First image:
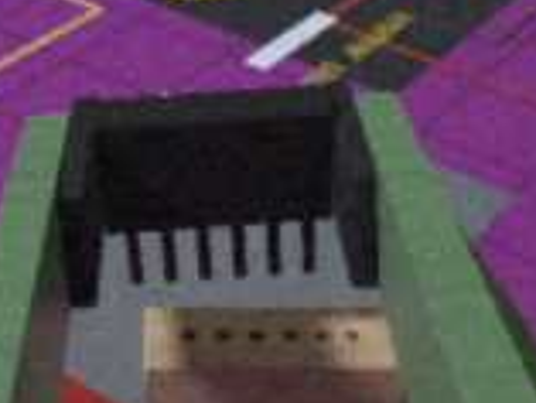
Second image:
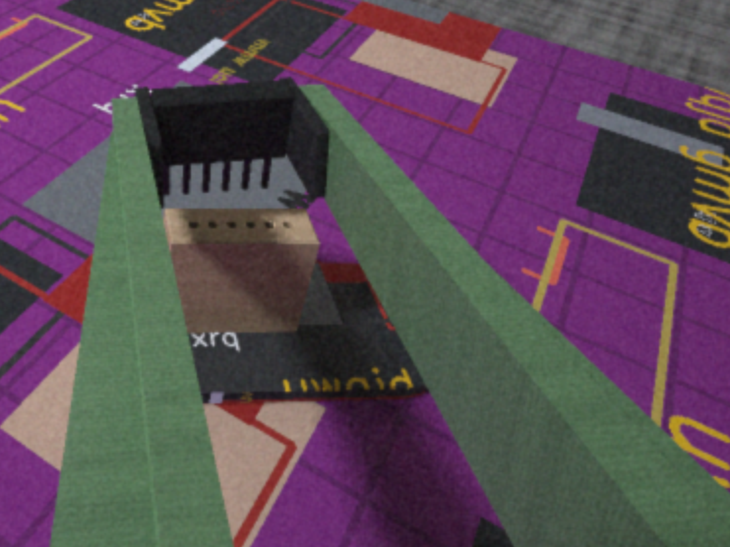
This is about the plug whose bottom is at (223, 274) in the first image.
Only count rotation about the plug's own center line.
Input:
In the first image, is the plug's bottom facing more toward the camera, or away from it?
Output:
away
